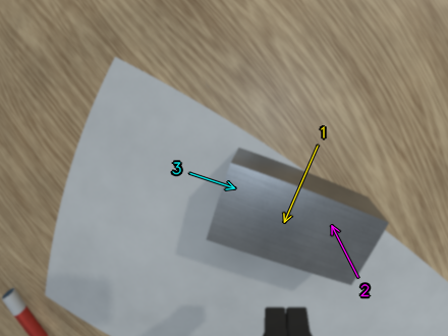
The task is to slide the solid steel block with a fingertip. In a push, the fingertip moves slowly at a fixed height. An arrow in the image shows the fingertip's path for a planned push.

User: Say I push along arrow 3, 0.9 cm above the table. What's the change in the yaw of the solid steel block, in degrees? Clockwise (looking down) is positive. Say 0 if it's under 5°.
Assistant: 0

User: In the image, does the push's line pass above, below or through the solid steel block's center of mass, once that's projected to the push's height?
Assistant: Through it

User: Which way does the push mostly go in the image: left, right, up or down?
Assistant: right
